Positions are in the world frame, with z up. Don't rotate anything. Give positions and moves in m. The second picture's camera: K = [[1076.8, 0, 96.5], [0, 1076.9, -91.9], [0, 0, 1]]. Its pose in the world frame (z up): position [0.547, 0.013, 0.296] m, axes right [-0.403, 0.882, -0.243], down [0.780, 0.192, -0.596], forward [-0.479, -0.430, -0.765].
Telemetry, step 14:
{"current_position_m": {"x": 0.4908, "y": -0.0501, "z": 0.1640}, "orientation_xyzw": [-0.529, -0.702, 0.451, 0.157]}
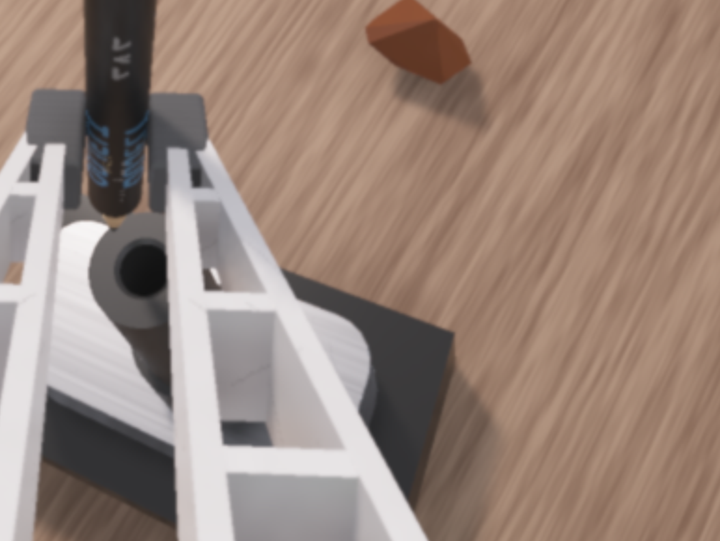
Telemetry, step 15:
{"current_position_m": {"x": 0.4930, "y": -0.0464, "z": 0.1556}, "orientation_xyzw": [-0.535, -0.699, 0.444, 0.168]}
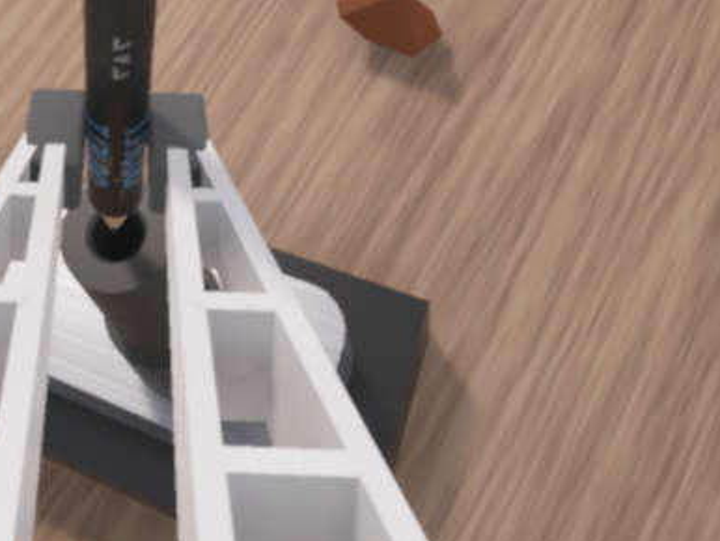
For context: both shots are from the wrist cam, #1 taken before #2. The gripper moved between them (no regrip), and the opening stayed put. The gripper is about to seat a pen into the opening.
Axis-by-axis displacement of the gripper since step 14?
{"x": 0.0022, "y": 0.0037, "z": -0.0084}

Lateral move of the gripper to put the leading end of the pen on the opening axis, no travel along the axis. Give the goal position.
{"x": 0.4930, "y": -0.0464, "z": 0.1556}

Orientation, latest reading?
[-0.535, -0.699, 0.444, 0.168]
